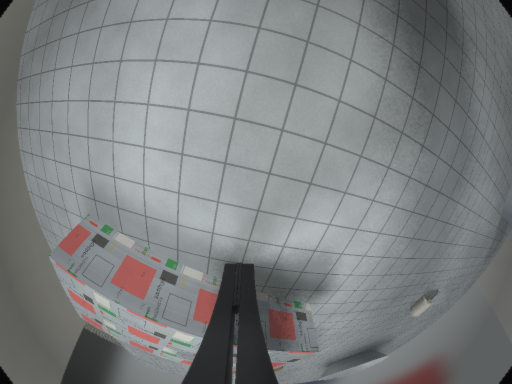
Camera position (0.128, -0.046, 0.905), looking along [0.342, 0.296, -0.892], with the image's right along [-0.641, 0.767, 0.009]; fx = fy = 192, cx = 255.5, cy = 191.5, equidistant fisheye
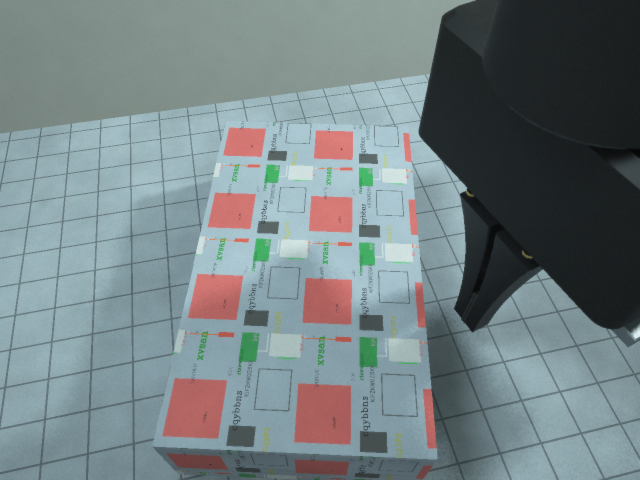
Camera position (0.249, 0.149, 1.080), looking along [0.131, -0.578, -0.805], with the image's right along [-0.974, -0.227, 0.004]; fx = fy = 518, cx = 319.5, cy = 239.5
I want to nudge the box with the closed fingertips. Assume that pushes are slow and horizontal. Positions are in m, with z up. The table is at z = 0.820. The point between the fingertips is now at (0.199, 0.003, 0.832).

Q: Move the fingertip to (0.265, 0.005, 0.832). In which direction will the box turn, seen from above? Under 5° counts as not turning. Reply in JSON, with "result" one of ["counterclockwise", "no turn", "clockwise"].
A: {"result": "no turn"}

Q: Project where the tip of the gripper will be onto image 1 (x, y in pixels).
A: (192, 306)

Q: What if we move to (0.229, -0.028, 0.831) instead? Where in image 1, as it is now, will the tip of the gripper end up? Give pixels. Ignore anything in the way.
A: (172, 265)

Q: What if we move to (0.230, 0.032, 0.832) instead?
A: (247, 303)
